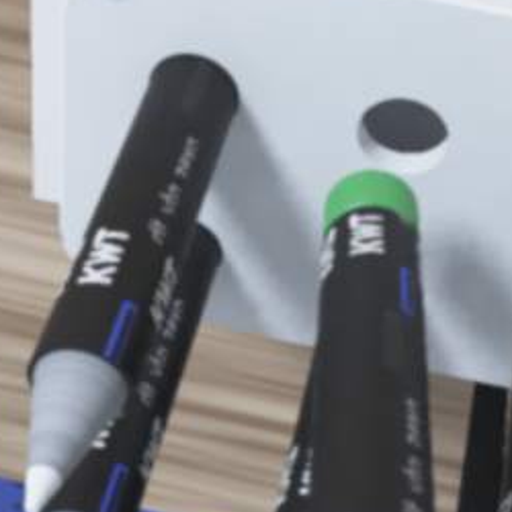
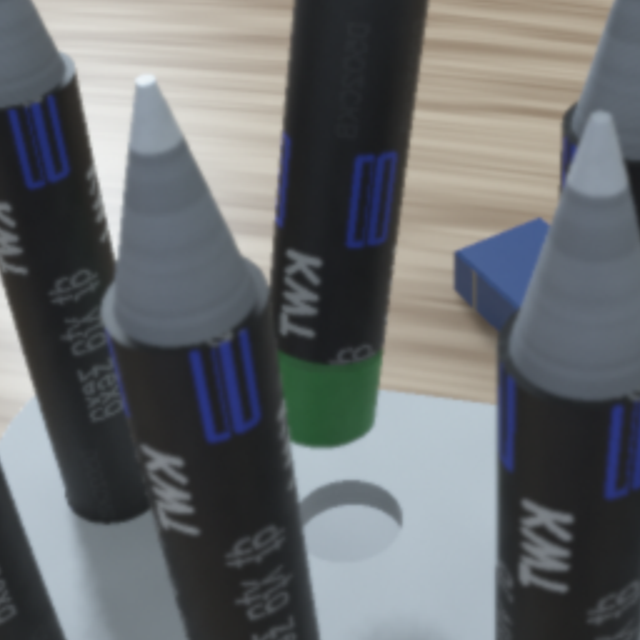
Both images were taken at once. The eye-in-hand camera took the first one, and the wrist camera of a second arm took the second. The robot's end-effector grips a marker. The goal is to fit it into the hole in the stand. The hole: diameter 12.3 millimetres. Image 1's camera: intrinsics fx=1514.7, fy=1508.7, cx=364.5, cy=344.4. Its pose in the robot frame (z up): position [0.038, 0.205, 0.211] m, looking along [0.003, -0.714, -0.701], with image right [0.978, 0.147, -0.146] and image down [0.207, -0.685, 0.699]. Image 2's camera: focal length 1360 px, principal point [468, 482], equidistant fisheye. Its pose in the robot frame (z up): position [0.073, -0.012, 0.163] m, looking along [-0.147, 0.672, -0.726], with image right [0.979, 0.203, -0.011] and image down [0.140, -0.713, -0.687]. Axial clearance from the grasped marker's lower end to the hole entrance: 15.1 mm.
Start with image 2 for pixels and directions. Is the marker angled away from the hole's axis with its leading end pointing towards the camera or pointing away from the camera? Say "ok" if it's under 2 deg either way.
towards
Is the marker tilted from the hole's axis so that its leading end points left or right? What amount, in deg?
10 deg left
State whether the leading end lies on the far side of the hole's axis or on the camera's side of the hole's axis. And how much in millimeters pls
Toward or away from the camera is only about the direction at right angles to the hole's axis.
0 mm
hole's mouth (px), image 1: [402, 136]
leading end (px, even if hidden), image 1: [371, 208]
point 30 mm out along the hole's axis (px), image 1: [369, 290]
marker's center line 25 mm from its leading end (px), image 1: [371, 314]
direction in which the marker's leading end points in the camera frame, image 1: [0.00, -0.54, 0.84]
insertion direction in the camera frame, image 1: [0.15, -0.70, 0.70]
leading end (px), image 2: [317, 422]
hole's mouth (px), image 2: [347, 520]
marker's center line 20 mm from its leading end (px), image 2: [334, 246]
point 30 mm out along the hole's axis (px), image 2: [324, 308]
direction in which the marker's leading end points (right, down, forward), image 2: [-0.14, 0.81, 0.57]
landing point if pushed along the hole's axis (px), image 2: [329, 520]
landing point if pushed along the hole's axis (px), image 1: [387, 135]
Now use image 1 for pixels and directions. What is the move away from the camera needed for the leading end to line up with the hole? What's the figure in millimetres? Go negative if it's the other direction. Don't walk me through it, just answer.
0
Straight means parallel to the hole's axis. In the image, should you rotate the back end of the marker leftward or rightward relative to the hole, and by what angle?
Leftward, 6°
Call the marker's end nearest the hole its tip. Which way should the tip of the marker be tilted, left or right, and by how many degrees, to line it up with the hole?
Right, 6 degrees
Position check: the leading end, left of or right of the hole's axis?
left
